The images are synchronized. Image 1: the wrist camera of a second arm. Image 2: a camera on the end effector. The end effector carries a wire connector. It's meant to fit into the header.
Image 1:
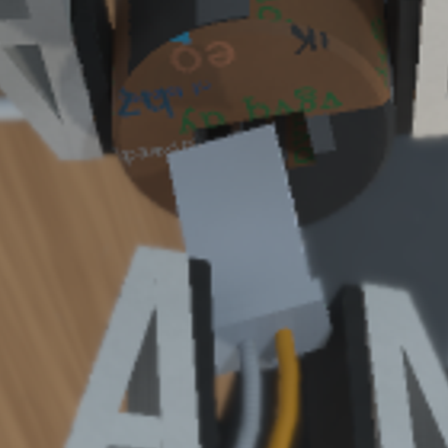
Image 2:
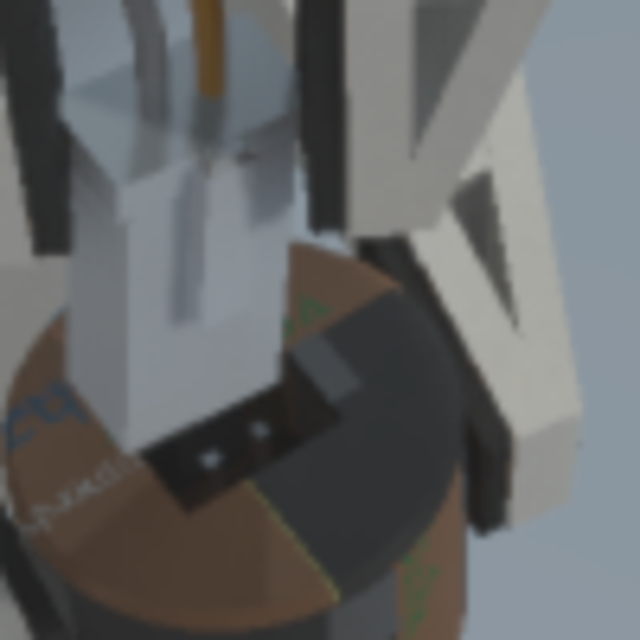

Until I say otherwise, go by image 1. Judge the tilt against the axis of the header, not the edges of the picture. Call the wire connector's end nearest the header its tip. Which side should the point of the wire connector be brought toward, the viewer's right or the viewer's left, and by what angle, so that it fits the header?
The viewer's right, 9°
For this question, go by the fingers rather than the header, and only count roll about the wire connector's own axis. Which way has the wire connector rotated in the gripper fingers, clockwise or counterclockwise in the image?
Counterclockwise
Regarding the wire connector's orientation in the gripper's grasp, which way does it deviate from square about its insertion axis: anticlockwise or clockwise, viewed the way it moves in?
Anticlockwise
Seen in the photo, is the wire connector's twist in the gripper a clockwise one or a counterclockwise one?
It's a counterclockwise twist.
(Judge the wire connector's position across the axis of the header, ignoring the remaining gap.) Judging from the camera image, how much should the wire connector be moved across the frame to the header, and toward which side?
2.4 mm toward the right
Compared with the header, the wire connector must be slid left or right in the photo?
Right
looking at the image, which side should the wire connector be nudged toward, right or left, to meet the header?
right
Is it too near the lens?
Yes
